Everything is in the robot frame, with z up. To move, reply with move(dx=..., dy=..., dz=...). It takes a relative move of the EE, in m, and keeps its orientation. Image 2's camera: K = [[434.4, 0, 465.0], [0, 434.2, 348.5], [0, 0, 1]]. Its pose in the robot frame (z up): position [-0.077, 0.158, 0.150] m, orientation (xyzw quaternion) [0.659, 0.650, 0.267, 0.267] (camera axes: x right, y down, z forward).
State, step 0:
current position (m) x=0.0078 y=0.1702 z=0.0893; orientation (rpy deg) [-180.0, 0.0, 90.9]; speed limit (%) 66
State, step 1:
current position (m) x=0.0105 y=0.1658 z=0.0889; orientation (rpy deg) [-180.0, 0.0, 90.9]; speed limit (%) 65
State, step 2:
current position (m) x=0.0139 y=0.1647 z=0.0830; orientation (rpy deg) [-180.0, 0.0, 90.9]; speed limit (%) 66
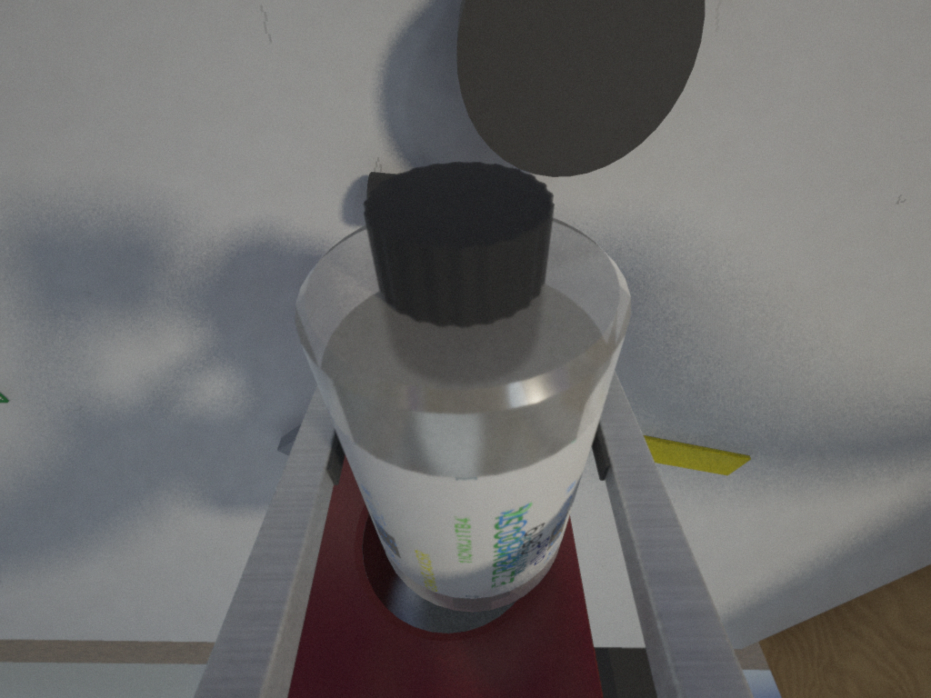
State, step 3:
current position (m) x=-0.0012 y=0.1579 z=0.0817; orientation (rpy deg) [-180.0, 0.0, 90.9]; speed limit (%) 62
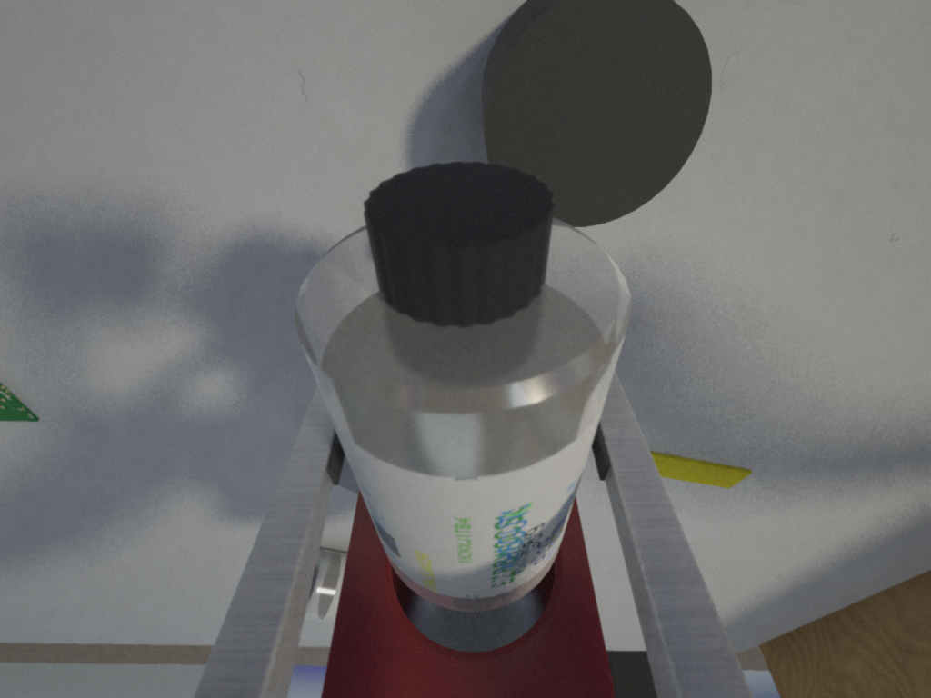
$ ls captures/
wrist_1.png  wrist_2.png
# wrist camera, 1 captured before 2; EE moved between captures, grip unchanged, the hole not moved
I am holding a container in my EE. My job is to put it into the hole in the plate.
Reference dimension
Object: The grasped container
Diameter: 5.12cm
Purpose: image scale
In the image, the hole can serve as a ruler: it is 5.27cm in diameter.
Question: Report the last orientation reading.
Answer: [-180.0, 0.0, 90.9]
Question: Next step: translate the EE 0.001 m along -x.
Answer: move(dx=-0.0010, dy=0.0000, dz=0.0000)
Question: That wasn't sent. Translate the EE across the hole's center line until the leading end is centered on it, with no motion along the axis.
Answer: move(dx=0.0000, dy=-0.0001, dz=0.0023)
